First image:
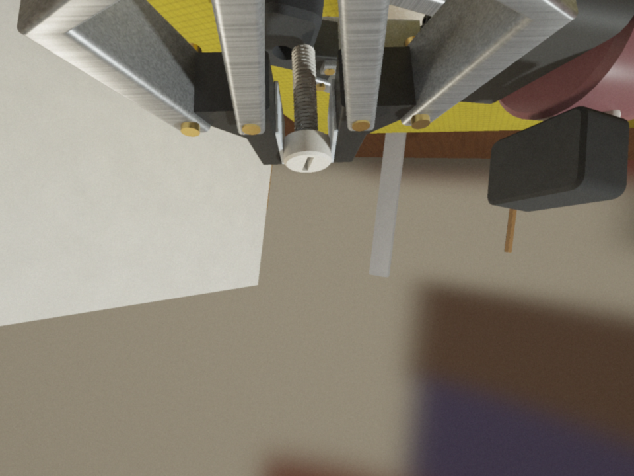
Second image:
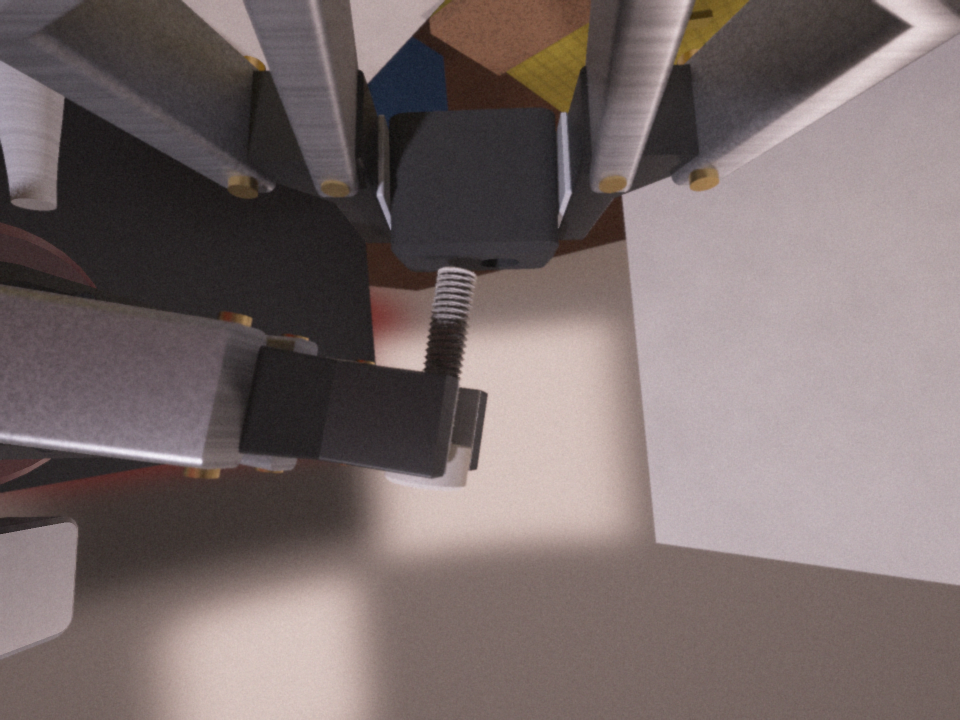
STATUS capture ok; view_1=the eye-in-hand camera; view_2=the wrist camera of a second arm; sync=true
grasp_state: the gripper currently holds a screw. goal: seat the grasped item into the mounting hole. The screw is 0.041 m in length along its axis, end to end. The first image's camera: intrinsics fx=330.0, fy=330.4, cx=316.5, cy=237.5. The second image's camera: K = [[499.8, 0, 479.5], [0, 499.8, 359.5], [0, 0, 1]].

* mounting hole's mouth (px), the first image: (283, 53)
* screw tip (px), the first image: (303, 52)
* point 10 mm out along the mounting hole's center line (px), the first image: (280, 79)
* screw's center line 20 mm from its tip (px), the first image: (305, 105)
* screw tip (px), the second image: (457, 273)
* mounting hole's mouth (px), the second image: (498, 263)
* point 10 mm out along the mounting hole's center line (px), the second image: (500, 311)
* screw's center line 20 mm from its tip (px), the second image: (441, 374)
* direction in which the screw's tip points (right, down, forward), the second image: [0.14, -0.98, 0.13]
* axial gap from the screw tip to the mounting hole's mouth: 3.1 mm
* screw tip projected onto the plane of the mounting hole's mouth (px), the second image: (457, 257)
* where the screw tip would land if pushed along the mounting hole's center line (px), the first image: (304, 43)
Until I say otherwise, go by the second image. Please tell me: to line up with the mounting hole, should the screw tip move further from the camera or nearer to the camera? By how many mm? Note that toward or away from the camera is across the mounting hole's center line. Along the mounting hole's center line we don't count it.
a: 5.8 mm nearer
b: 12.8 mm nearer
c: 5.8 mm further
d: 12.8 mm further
c
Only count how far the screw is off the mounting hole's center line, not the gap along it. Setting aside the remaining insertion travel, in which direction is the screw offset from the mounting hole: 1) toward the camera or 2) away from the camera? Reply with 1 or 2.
1
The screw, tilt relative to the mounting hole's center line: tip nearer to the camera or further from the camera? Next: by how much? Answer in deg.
6.4° further
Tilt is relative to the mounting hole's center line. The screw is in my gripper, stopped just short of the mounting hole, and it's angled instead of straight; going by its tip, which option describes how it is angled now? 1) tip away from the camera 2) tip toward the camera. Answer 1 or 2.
1
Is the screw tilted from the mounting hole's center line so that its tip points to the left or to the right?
right
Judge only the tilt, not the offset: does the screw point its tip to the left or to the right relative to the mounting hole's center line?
right
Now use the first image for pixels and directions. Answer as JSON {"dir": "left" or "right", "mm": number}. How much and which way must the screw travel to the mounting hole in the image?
{"dir": "left", "mm": 6.7}
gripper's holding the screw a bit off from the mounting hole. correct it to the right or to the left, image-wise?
to the left
